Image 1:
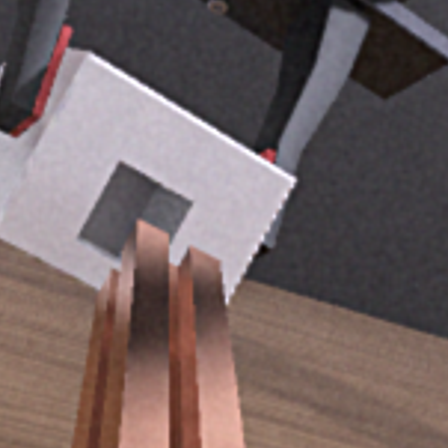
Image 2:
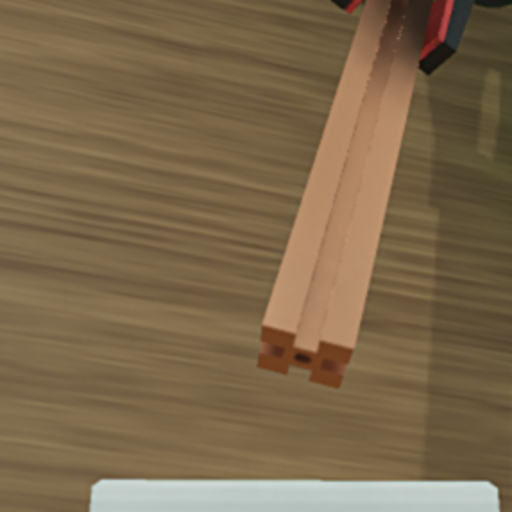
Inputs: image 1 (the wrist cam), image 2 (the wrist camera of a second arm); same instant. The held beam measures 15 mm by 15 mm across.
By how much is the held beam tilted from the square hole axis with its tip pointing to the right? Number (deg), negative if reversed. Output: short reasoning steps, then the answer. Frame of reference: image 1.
Tip at [158, 278]
50 mm back along its center line: [154, 425]
If it were straight, that would be at [291, 377]
The difference has a component of 127.9 px to the left
At about 7.68 px/mm, that's 127.9 / 7.68 = 16.7 mm
Its tail end leans asin(16.7 / 50) = 20° that way, so its tip points to the right
=> 20
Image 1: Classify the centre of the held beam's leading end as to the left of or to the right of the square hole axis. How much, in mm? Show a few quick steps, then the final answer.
Tip at [158, 278], square hole at [135, 221]
Gap along the axis ≈ 21.4 mm
Pushed straight in, it lands at [119, 249]
Its miss has a component of 15.5 px to the left
Scale that way ≈ 5.26 px/mm
Offset = 15.5 / 5.26 = 2.9 mm
=> Left, 2.9 mm
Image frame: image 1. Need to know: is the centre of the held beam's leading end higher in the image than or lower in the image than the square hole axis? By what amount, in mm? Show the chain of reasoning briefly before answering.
Tip at [158, 278], square hole at [135, 221]
Gap along the axis ≈ 21.4 mm
Pushed straight in, it lands at [119, 249]
Its miss has a component of 27.1 px toward the bottom of the picture
Scale that way ≈ 5.4 px/mm
Offset = 27.1 / 5.4 = 5.0 mm
=> Lower, 5.0 mm
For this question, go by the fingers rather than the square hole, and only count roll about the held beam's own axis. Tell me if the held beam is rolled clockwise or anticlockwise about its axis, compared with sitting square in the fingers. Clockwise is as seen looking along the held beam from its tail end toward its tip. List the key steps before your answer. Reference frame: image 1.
Across its tip, its midline runs from [117, 257] to [198, 298]
Square in the fingers, that would run from [112, 277] to [203, 279]
So it's rolled about 27° clockwise
=> Clockwise
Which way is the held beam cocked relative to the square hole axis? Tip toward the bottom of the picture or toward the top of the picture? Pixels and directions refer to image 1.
Up
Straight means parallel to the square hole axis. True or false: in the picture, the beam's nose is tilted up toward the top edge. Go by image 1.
True
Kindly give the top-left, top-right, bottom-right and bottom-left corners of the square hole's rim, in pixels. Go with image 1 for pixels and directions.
[119, 159], [193, 202], [149, 281], [74, 241]
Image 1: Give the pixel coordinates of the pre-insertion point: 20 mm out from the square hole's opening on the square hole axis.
[172, 245]
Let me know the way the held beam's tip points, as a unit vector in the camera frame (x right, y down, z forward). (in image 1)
[0.02, -0.32, 0.95]
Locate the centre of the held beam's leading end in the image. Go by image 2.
[302, 358]
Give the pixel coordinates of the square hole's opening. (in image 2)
[302, 489]
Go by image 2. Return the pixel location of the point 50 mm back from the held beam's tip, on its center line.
[358, 153]
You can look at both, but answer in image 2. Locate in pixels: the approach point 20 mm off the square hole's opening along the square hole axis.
[303, 358]
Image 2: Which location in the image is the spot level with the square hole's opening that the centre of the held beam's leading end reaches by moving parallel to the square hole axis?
[302, 491]
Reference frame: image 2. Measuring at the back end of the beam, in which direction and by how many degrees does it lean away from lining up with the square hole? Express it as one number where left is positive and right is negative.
-13°
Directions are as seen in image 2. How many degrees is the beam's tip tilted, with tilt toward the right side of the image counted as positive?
-13°
